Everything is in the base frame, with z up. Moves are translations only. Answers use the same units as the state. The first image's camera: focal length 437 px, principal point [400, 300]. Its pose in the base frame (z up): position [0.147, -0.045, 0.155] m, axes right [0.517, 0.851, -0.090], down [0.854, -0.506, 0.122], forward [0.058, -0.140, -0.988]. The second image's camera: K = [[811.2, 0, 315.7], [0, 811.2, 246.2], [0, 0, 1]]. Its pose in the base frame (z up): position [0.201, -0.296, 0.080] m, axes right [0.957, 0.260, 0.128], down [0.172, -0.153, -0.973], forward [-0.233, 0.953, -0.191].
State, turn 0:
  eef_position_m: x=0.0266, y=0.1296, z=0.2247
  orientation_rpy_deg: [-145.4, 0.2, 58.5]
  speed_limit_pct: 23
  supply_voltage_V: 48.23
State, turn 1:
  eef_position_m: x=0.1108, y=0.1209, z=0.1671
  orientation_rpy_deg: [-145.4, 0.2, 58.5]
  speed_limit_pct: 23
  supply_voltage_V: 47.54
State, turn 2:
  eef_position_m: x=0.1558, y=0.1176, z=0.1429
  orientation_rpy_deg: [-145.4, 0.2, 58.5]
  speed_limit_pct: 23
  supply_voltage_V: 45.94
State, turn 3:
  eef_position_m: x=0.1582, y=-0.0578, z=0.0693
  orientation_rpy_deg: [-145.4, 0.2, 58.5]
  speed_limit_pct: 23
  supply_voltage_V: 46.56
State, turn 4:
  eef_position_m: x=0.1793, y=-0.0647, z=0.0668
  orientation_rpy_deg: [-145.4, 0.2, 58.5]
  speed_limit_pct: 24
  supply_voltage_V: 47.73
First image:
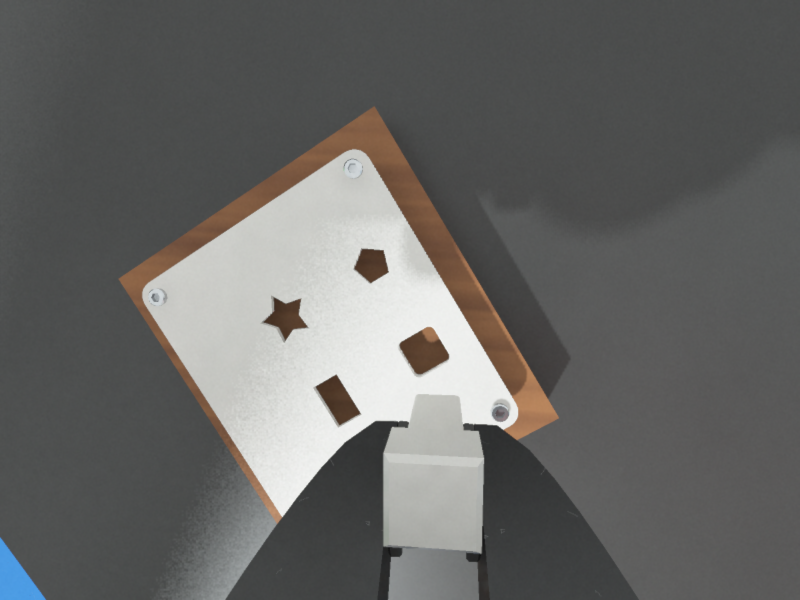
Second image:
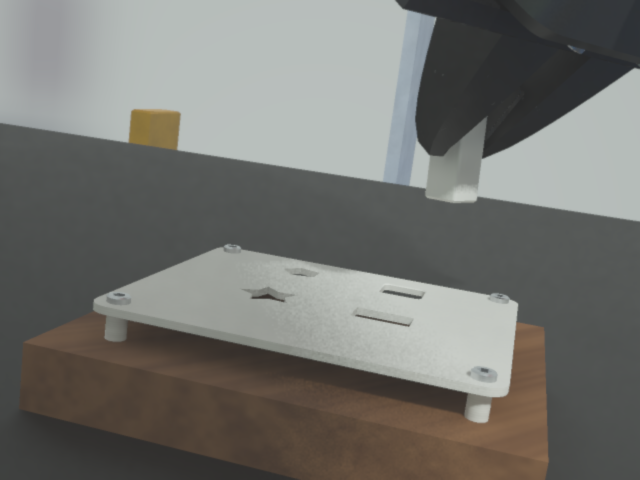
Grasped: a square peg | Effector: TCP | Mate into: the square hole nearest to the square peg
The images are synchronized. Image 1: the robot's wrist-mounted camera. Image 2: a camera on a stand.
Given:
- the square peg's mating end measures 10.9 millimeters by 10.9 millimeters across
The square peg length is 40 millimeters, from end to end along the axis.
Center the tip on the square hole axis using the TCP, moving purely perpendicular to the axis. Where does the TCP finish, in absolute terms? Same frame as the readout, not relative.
x=0.1697, y=-0.0638, z=0.0668
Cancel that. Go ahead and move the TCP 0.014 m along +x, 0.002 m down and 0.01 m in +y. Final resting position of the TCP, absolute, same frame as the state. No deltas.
x=0.1933, y=-0.0547, z=0.0648
